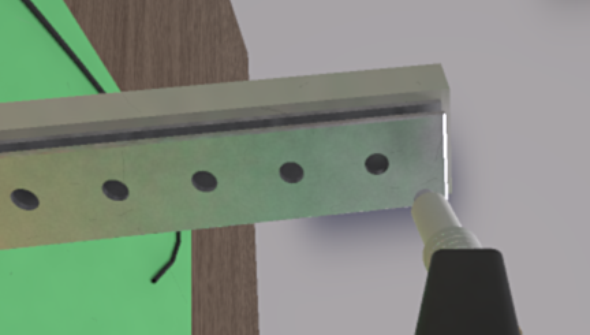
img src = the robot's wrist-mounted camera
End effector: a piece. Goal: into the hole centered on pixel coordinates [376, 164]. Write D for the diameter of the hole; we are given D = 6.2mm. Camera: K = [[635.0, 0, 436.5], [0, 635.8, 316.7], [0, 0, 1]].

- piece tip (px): [424, 198]
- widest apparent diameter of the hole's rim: 24 px
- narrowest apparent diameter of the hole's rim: 22 px
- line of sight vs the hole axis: 30 deg
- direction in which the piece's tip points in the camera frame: [-0.21, -0.56, 0.80]
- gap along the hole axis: 11.0 mm
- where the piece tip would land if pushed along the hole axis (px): [419, 175]
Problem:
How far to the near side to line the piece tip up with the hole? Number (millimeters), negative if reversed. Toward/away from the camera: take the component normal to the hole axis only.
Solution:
5.4
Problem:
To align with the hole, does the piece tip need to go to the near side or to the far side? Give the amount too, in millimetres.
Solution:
5.4 mm to the near side
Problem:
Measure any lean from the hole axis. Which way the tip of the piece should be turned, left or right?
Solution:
It should be turned to the right.
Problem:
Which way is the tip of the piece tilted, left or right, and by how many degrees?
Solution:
Left, 6 degrees
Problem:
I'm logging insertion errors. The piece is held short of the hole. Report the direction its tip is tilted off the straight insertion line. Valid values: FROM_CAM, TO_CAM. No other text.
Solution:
FROM_CAM
